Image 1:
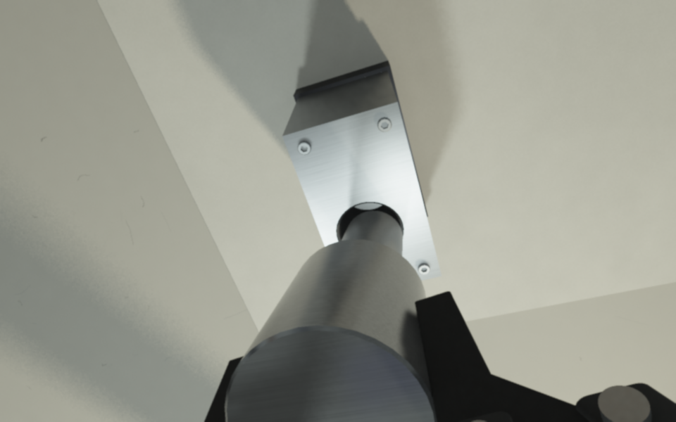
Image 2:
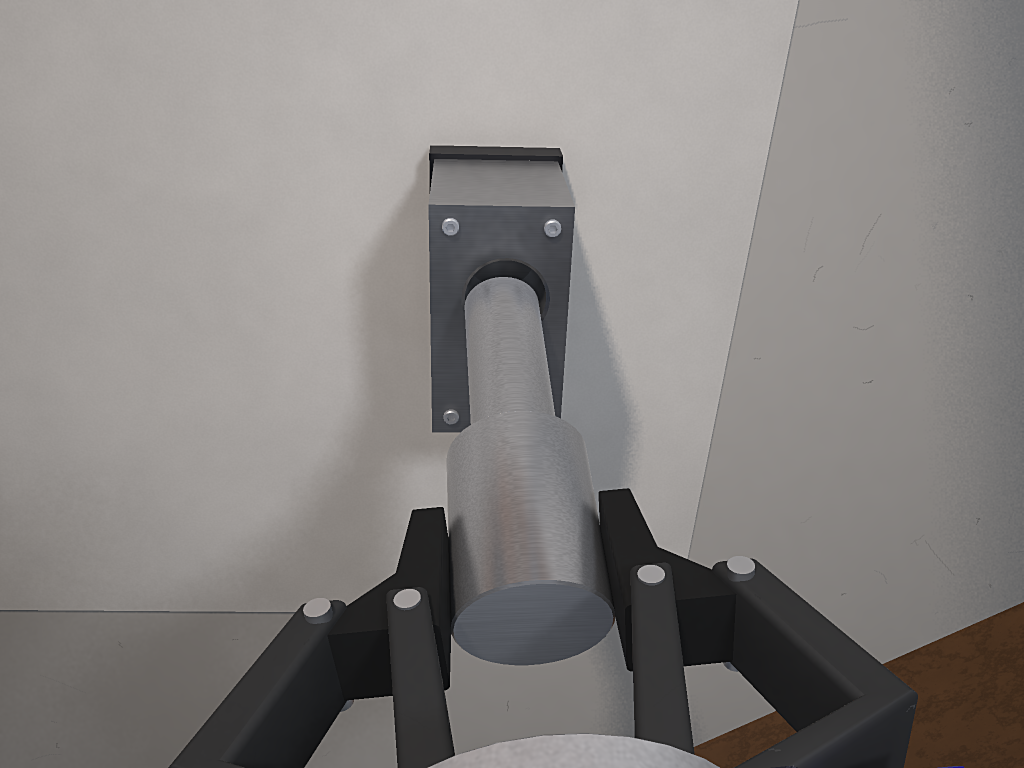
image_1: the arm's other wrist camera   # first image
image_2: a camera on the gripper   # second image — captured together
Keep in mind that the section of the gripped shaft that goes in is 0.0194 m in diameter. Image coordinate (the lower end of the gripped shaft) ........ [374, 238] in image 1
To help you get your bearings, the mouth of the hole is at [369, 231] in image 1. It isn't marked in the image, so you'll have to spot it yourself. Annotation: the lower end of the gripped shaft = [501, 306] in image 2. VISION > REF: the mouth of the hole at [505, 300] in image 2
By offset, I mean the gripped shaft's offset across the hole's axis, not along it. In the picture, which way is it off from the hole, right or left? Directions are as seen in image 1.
right
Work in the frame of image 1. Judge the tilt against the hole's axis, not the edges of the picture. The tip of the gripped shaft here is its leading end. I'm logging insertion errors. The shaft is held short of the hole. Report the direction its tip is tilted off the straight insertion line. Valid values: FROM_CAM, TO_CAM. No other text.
FROM_CAM
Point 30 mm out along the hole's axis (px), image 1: [373, 285]
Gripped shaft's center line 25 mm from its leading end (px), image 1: [367, 263]
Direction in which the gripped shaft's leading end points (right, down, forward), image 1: [0.15, -0.23, 0.96]
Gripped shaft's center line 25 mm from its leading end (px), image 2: [508, 373]
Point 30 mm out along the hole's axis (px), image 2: [510, 350]
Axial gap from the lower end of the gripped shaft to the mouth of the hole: 5 mm
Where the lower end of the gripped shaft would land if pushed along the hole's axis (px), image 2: [501, 299]
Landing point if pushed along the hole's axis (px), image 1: [373, 231]
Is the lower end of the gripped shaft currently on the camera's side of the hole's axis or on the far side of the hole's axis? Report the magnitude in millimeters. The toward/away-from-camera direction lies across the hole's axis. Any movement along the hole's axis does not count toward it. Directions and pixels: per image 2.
0 mm
